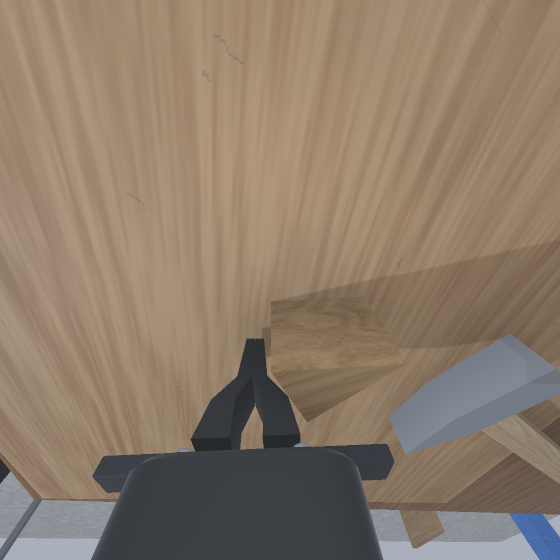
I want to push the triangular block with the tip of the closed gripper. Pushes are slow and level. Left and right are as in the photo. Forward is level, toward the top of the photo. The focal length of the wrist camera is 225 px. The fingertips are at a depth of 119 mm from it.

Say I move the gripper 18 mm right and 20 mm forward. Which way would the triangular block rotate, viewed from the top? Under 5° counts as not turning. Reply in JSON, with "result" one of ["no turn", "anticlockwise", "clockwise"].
{"result": "clockwise"}
